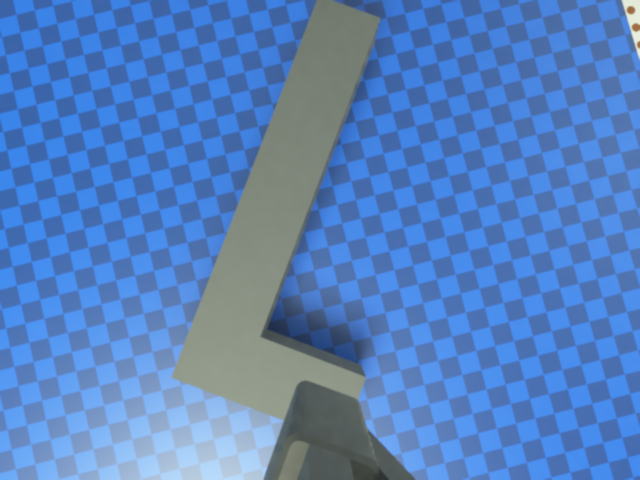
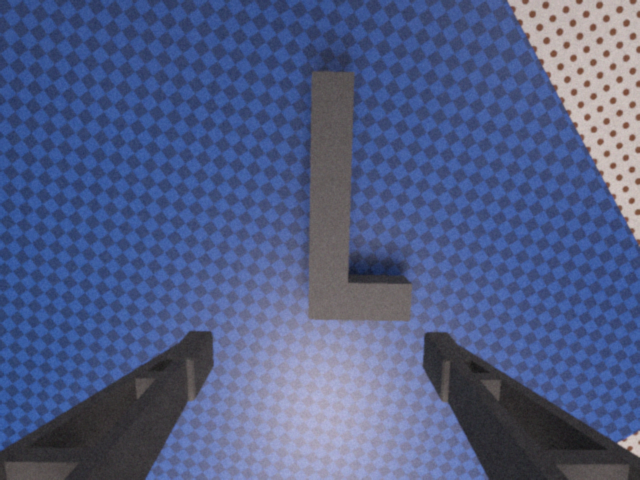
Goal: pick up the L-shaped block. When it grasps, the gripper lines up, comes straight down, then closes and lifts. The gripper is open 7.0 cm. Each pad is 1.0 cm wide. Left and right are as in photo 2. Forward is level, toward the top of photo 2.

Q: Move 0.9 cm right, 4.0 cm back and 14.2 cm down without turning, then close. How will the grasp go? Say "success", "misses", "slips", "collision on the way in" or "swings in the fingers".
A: collision on the way in

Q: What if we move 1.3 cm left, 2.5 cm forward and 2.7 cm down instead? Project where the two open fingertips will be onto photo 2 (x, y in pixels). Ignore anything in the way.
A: (198, 260) and (375, 261)

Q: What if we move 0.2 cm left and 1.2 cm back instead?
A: (210, 381) and (416, 382)

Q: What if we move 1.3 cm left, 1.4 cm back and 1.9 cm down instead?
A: (195, 361) and (374, 362)

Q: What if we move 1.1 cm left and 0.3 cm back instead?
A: (180, 358) and (388, 359)
